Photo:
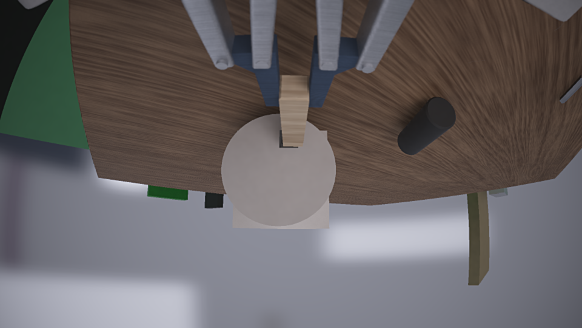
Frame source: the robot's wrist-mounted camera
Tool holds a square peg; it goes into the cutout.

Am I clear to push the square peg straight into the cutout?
No. Move the square peg 3.3 mm to the left and 1.1 mm further from the camera. Then guide it straight in.
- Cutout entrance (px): [288, 138]
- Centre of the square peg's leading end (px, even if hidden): [293, 137]
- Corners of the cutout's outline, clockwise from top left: [279, 130], [298, 130], [298, 148], [279, 147]
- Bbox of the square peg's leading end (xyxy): [284, 129, 301, 145]
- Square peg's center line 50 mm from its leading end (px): [293, 107]
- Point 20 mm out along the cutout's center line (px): [288, 129]
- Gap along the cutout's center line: 5.7 mm
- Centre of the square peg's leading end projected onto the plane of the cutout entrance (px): [293, 140]
